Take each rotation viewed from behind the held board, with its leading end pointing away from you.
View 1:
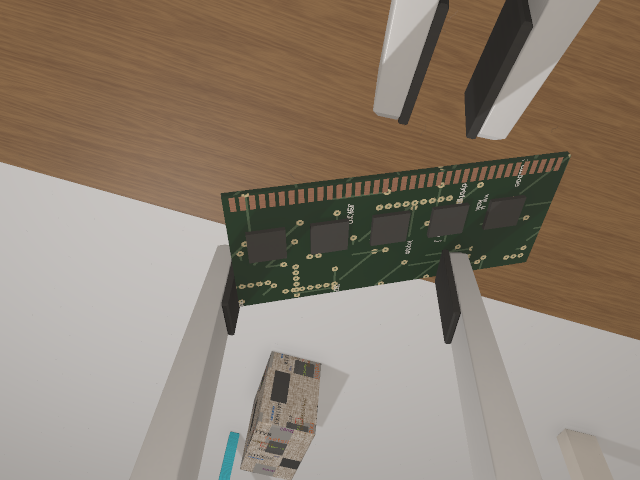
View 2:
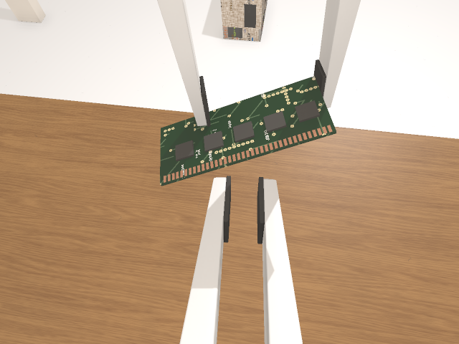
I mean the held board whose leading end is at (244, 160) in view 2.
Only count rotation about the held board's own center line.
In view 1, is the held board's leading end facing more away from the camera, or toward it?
toward
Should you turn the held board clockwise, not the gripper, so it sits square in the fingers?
no
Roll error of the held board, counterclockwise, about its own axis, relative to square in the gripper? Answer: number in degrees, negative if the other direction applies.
-14.4
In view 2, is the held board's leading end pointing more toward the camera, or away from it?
toward
